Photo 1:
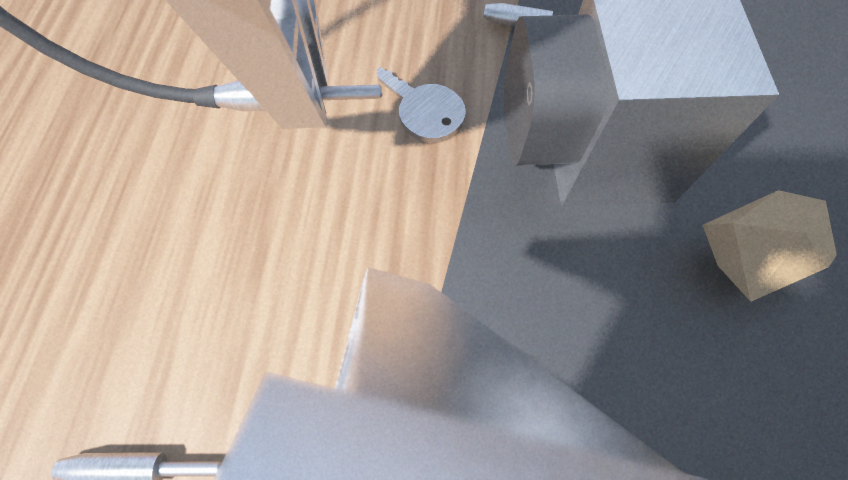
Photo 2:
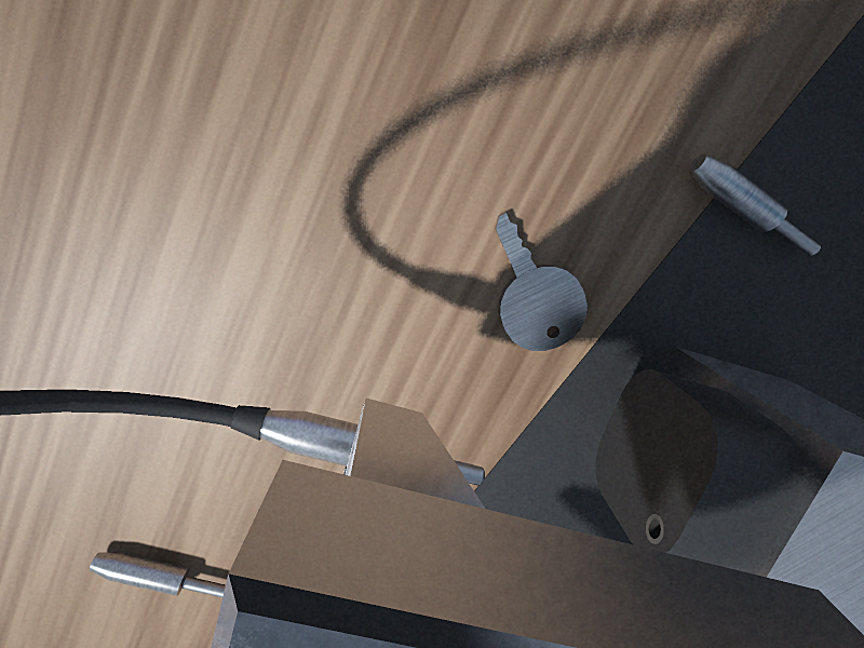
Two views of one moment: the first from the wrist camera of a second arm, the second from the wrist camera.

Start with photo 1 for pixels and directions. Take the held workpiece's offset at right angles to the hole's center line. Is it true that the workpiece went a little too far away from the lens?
Yes
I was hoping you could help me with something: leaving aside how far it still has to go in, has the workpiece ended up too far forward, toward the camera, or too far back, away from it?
back
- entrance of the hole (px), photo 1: (529, 94)
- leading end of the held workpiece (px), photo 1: (381, 91)
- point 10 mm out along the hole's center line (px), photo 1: (495, 95)
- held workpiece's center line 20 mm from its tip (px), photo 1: (313, 93)
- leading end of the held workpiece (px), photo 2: (482, 476)
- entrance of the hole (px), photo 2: (654, 528)
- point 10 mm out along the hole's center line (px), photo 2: (615, 519)
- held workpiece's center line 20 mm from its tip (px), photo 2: (394, 455)
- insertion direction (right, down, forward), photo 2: [0.95, 0.27, 0.13]
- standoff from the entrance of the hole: 43.0 mm
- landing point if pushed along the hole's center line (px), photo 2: (659, 519)
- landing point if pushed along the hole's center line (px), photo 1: (528, 87)
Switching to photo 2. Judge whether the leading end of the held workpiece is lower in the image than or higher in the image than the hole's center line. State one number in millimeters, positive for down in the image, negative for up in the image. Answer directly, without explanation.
-2.2
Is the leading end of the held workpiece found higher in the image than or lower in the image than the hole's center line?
higher
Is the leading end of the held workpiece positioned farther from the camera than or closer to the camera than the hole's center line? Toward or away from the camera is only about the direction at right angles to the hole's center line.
closer
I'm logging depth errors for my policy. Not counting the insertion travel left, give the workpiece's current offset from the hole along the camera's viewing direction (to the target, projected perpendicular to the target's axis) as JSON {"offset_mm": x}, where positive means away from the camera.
{"offset_mm": -1.3}
